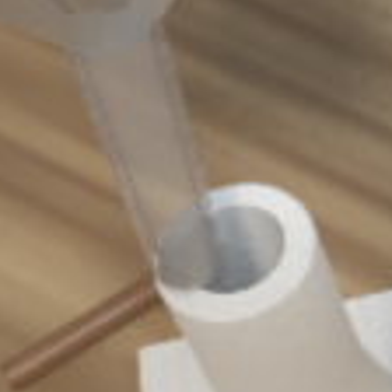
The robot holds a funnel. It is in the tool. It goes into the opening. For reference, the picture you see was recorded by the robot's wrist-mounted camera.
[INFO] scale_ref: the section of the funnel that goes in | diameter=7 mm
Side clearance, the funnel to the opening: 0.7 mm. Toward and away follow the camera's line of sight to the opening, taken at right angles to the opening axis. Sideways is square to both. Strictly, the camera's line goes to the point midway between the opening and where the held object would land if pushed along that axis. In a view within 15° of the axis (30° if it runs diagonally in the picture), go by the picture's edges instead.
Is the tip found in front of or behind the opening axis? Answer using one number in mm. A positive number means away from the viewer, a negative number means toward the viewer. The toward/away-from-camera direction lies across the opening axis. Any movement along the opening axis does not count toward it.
-0.1
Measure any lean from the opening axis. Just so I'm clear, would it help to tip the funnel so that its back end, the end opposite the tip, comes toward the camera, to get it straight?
Yes
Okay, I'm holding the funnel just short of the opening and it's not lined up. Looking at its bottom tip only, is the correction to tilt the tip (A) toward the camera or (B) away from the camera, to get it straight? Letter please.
B
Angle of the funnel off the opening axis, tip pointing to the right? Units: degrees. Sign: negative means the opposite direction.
-5
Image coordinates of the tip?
(189, 263)
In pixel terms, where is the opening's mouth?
(233, 248)
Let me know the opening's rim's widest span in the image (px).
109 px
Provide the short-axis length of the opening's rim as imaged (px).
85 px
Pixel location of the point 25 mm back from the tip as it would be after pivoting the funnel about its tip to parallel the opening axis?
(99, 83)
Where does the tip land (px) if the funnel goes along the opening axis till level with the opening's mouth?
(192, 269)
